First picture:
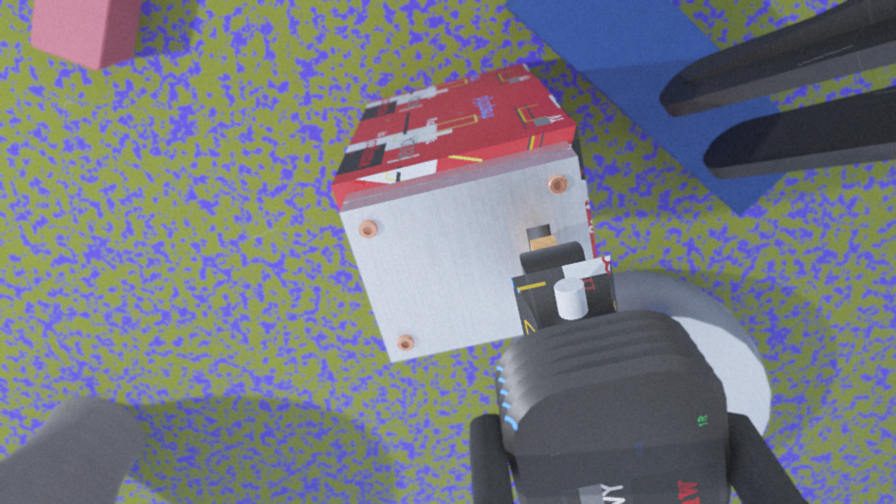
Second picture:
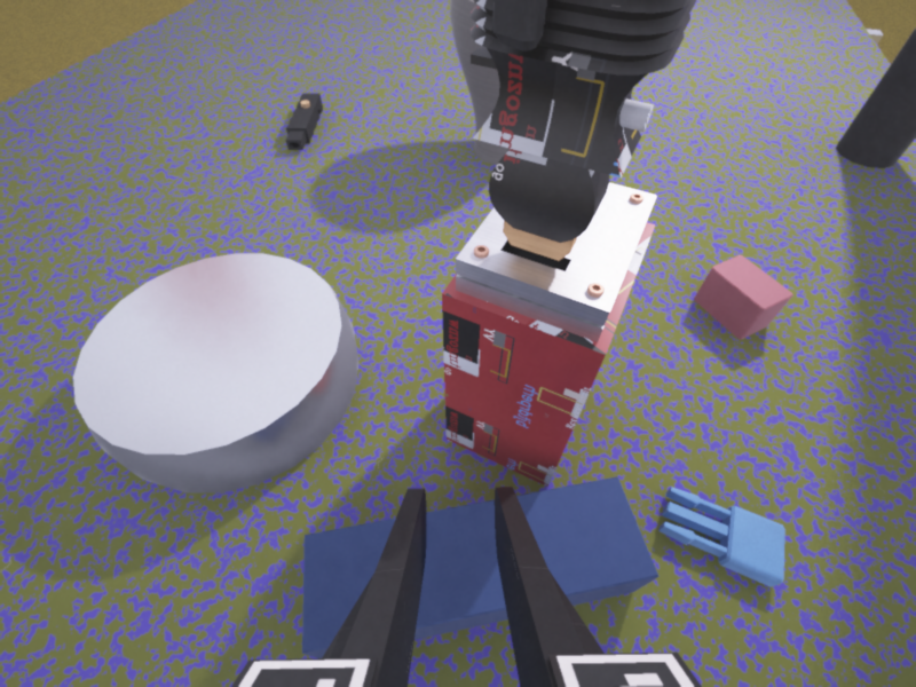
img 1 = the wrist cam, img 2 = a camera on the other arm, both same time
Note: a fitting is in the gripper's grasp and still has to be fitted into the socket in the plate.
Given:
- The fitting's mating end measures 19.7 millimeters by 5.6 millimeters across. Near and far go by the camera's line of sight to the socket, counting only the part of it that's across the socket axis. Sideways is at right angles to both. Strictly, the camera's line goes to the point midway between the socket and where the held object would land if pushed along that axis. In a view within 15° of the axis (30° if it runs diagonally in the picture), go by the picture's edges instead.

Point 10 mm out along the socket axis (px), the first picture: [551, 281]
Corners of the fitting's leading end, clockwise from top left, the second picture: [516, 236], [563, 251], [558, 260], [511, 244]
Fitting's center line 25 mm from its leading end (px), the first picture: [565, 320]
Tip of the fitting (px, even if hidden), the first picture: [545, 266]
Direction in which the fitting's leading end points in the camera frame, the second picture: [-0.01, 0.61, 0.79]
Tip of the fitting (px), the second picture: [537, 248]
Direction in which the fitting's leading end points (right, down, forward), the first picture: [-0.01, -0.44, 0.90]
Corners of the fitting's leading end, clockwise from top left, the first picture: [532, 242], [549, 238], [558, 289], [542, 292]
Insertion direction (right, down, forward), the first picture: [-0.01, -0.44, 0.90]
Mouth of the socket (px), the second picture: [535, 254]
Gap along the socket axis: 2 mm
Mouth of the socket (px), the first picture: [544, 261]
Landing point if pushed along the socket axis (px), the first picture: [544, 262]
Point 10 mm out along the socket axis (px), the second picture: [540, 226]
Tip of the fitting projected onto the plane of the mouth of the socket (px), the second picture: [535, 254]
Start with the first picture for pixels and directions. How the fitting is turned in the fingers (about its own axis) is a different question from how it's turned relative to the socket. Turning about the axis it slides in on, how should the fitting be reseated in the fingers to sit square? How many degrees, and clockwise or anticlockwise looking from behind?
14 degrees clockwise
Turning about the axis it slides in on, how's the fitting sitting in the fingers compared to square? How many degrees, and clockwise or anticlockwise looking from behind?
14 degrees anticlockwise
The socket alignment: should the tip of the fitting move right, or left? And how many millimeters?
0 mm
